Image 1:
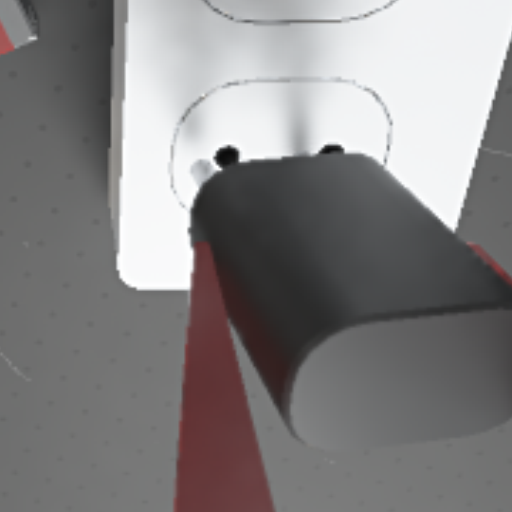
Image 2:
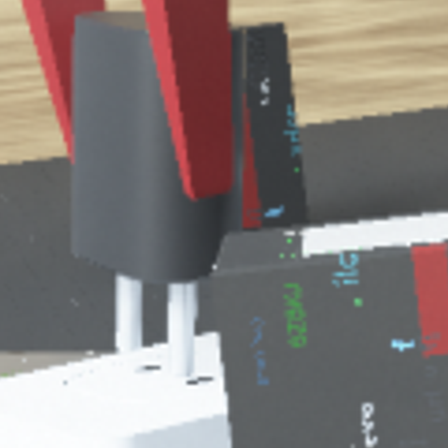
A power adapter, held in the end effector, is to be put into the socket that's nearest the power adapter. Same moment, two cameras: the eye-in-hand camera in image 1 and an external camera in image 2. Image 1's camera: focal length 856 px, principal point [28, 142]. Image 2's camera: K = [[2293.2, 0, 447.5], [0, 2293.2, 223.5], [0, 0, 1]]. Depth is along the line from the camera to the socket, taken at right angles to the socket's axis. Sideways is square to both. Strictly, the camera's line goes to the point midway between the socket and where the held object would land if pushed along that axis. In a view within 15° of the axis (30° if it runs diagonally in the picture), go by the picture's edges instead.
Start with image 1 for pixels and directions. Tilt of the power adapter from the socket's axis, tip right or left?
left
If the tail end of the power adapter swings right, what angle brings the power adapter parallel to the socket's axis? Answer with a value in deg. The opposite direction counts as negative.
-9
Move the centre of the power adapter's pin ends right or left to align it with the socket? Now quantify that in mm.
right, 5.2 mm
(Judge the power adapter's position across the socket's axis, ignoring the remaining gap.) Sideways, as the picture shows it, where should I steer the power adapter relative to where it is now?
Further right
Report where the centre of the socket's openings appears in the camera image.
[279, 156]
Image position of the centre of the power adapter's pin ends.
[250, 163]
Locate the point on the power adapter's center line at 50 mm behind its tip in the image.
[386, 338]
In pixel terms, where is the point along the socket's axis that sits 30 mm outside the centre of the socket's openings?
[327, 259]
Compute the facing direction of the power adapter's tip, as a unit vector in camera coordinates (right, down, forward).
[-0.12, -0.43, 0.89]
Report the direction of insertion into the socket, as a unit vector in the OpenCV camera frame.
[0.00, -0.52, 0.86]
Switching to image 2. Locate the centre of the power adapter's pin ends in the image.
[154, 362]
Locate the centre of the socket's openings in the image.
[173, 374]
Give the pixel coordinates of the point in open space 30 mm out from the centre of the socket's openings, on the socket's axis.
[151, 199]
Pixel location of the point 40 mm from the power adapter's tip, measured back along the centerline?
[157, 131]
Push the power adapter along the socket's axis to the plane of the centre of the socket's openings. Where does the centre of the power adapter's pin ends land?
[155, 371]
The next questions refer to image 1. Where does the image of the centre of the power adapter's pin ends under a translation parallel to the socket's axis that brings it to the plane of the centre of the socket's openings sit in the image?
[248, 159]
